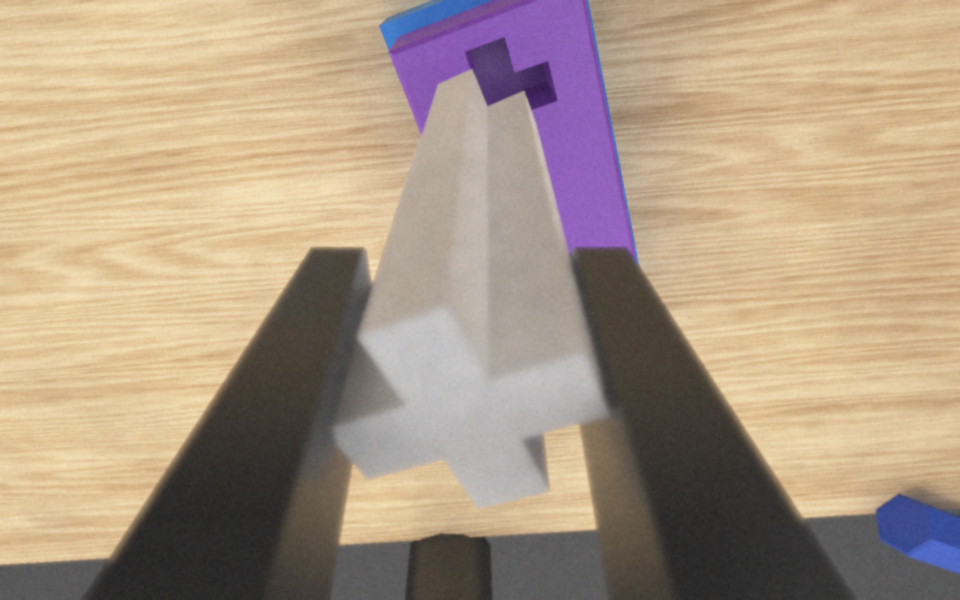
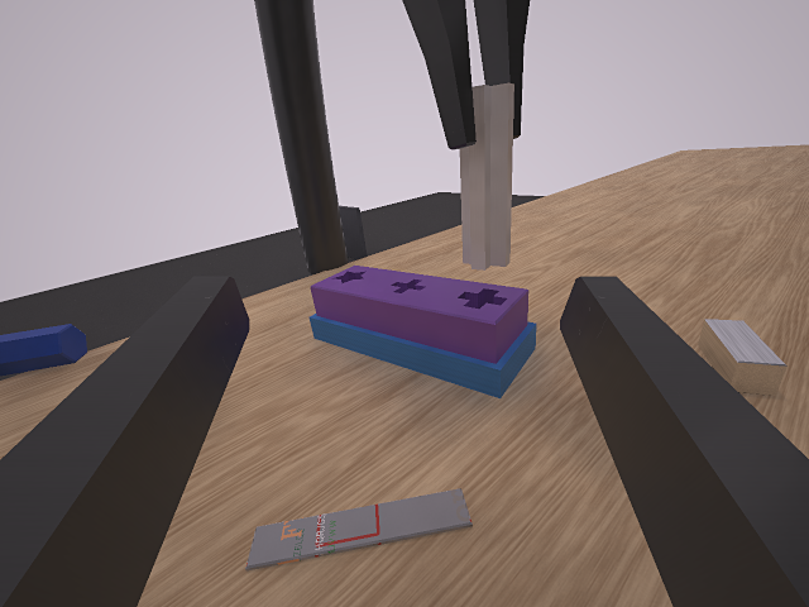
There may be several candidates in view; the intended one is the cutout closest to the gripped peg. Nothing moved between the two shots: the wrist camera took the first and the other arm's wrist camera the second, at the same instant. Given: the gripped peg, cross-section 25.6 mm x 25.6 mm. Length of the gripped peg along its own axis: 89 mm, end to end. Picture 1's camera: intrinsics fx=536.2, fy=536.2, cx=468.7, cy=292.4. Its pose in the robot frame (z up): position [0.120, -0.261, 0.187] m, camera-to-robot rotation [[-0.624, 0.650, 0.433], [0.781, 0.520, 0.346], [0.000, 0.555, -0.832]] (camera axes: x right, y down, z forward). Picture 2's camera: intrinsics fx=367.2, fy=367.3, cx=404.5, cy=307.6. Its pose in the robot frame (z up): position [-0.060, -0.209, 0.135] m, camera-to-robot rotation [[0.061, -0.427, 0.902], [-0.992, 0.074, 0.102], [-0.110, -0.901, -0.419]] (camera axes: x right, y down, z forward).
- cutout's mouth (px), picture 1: [500, 99]
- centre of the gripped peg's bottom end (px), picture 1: [477, 130]
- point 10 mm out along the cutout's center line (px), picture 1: [502, 109]
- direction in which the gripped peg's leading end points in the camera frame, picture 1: [0.03, -0.56, 0.83]
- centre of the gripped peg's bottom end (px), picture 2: [486, 263]
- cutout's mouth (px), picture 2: [481, 298]
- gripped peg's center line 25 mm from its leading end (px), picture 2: [486, 219]
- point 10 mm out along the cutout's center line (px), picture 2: [481, 282]
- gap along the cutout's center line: 20 mm
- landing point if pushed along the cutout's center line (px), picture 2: [486, 294]
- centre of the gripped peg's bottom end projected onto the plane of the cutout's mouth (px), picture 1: [476, 107]
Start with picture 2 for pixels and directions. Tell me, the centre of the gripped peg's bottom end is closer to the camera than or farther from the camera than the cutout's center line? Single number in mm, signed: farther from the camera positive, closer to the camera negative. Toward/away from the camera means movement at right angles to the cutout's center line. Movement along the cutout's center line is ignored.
6
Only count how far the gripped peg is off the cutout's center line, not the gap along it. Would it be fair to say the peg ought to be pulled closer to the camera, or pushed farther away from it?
pulled
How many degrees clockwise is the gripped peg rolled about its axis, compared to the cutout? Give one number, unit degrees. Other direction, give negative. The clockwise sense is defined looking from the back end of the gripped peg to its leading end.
-5
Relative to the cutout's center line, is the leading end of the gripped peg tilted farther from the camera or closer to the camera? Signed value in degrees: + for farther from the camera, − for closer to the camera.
-1
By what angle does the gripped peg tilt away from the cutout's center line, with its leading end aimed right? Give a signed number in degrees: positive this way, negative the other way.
-1
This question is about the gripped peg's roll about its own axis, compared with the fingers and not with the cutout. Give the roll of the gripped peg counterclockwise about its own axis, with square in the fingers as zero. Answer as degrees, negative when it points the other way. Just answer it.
24
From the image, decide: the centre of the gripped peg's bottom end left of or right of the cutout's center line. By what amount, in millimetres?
3 mm right
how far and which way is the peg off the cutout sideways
3 mm right
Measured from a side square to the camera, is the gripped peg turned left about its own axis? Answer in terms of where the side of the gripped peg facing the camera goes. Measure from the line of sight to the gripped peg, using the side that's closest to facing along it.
yes
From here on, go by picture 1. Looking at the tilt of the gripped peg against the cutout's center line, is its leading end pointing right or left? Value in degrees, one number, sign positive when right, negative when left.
2
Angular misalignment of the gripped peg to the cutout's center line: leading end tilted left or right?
right
